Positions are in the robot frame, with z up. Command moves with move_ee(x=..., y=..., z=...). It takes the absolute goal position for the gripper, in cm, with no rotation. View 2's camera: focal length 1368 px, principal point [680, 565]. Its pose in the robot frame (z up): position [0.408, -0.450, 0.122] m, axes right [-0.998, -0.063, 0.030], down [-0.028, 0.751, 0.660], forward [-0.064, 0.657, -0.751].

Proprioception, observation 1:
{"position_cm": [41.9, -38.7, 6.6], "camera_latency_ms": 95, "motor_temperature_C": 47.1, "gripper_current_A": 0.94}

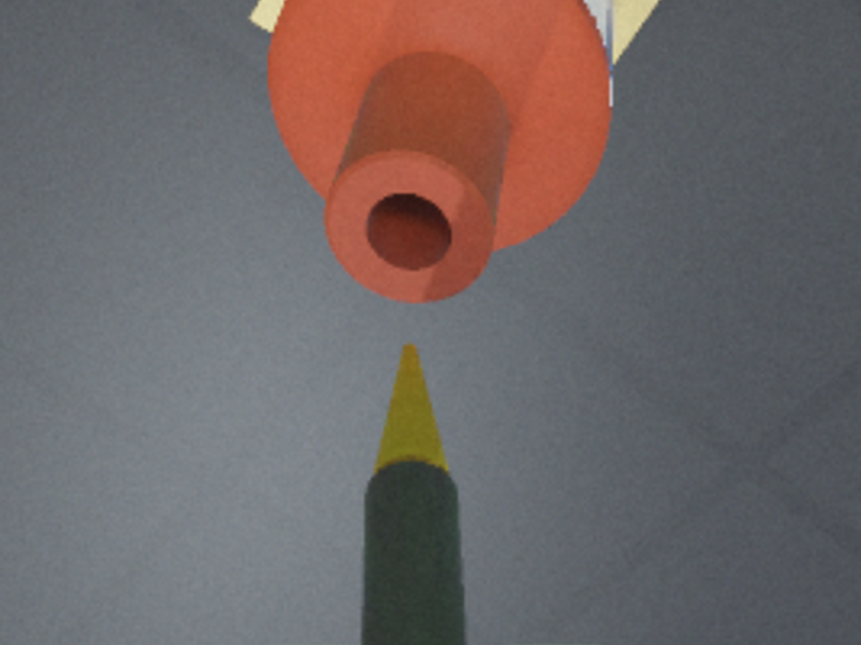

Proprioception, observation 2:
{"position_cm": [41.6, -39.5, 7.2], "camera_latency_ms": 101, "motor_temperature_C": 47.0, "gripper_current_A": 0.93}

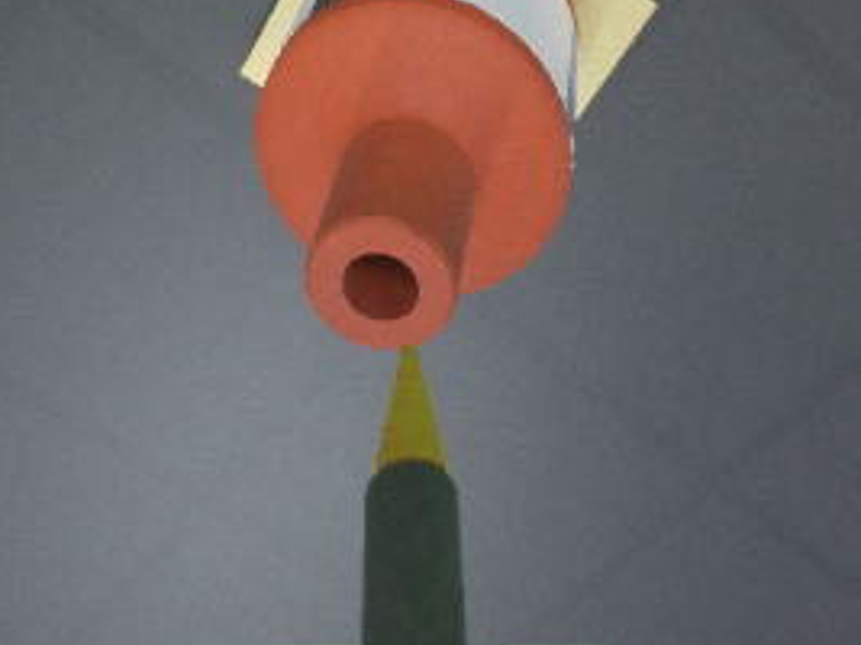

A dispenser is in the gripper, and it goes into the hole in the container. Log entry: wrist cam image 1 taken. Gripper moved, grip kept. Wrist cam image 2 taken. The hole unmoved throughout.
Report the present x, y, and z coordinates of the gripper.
[41.6, -39.5, 7.2]
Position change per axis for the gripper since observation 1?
[-0.3, -0.8, 0.6]
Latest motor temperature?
47.0 C
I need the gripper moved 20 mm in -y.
move_ee(x=41.6, y=-41.5, z=7.2)
